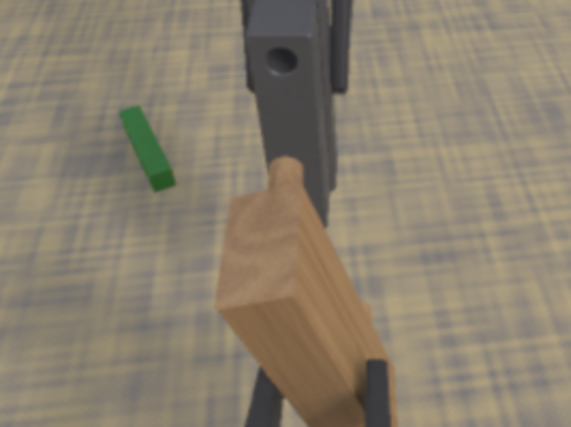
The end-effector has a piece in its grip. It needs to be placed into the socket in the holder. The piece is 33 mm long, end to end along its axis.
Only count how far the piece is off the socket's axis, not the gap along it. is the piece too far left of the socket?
no
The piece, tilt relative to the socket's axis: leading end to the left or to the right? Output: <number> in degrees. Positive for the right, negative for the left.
-2
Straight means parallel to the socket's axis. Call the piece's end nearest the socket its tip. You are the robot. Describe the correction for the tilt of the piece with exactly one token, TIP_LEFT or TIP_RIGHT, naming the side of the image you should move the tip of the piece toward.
TIP_RIGHT
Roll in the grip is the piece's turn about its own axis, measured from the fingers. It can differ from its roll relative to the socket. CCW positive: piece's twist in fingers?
+15°
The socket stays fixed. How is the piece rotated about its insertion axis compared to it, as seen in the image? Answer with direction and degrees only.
counterclockwise 15 degrees
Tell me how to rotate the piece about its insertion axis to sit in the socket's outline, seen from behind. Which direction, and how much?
Clockwise, 15 degrees
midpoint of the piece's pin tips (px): [326, 244]
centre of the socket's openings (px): [291, 145]
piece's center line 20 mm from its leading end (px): [324, 333]
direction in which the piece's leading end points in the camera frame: [-0.05, -0.73, 0.68]
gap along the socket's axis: 26.0 mm
